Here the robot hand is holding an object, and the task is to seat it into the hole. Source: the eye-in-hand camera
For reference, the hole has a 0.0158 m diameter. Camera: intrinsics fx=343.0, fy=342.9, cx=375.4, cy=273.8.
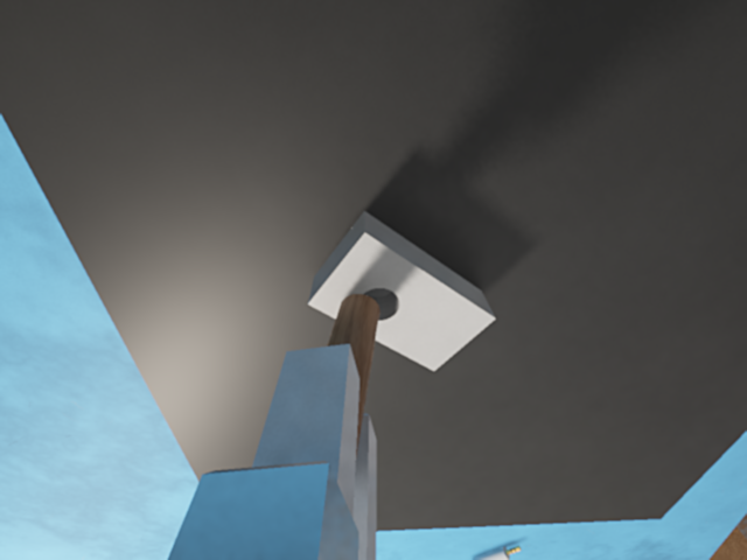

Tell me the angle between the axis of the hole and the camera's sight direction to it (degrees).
38°
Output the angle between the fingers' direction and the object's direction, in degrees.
7°
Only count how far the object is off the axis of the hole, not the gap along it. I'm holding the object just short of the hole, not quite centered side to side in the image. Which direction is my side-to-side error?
Leftward.
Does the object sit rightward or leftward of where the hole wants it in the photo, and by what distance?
Leftward, 7.3 mm
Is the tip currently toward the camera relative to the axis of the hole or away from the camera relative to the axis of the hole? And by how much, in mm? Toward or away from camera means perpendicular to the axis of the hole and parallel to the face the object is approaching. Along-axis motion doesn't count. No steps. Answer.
Away, 1.0 mm
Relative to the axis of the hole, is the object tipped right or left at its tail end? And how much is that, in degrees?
Left, 9°
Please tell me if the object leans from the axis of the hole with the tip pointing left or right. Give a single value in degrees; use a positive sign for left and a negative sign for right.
-9
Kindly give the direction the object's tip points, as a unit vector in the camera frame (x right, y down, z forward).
[0.11, -0.56, 0.82]
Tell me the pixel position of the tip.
(359, 309)
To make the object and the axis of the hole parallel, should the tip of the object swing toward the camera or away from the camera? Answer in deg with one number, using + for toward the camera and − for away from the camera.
-2
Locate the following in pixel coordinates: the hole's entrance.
(379, 305)
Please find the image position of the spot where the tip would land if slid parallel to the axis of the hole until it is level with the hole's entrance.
(359, 307)
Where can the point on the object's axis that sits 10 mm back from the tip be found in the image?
(355, 328)
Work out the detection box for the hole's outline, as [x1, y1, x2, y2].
[358, 287, 399, 321]
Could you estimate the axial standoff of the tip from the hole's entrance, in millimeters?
1.3 mm
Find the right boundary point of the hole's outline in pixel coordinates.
(399, 304)
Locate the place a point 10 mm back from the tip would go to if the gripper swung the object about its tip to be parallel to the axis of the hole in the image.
(359, 327)
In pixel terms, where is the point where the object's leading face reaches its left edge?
(340, 308)
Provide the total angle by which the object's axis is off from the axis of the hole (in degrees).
9°
